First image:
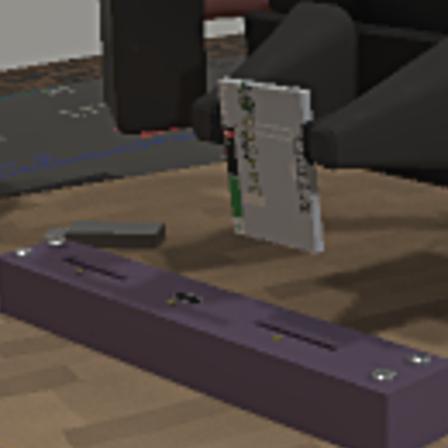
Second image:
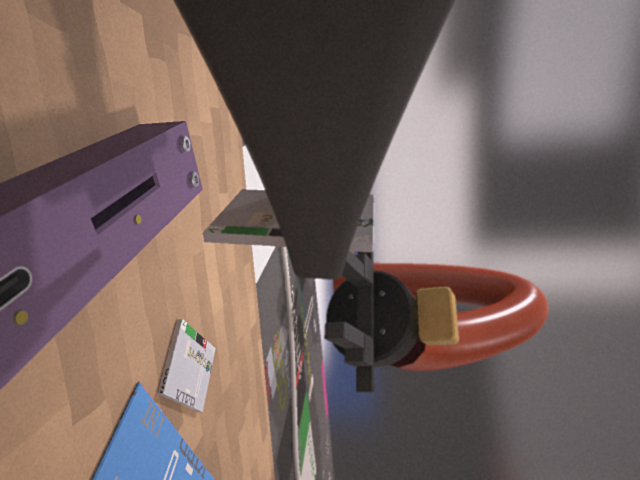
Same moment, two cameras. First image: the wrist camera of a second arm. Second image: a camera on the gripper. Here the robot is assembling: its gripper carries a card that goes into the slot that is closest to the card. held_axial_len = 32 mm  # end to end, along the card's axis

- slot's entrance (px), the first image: (294, 333)
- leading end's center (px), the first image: (278, 242)
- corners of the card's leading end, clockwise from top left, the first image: (234, 233), (242, 230), (324, 251), (316, 254)
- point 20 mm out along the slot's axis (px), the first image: (291, 239)
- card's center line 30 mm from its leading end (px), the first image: (263, 94)
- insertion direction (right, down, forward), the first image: [-0.02, 0.94, 0.33]
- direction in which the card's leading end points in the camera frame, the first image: [0.05, 0.93, 0.37]
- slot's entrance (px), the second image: (130, 199)
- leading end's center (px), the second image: (224, 212)
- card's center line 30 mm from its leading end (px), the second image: (364, 219)
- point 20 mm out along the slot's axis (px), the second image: (218, 195)
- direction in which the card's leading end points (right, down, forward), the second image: [-0.99, -0.06, 0.12]
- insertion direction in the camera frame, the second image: [-0.99, 0.03, 0.13]
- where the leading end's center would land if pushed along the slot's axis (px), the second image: (136, 215)
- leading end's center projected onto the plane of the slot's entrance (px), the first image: (281, 338)

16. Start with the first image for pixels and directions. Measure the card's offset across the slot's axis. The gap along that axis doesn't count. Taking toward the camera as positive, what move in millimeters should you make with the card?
-3 mm

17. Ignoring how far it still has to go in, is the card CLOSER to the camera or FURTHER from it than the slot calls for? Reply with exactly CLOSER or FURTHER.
CLOSER

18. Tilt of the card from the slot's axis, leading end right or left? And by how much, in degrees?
right, 4.3°

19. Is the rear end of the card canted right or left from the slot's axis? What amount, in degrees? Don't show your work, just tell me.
left, 4.3°

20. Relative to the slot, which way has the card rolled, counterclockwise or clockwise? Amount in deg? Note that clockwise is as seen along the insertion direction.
clockwise, 1.6°

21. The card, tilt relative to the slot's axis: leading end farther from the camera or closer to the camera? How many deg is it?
farther, 2.2°

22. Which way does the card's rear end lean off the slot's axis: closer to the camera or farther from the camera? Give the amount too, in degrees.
closer, 2.2°

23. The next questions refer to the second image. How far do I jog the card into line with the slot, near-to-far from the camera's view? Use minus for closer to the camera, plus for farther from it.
-2 mm

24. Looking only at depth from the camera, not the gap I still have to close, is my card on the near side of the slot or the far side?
It's on the far side.
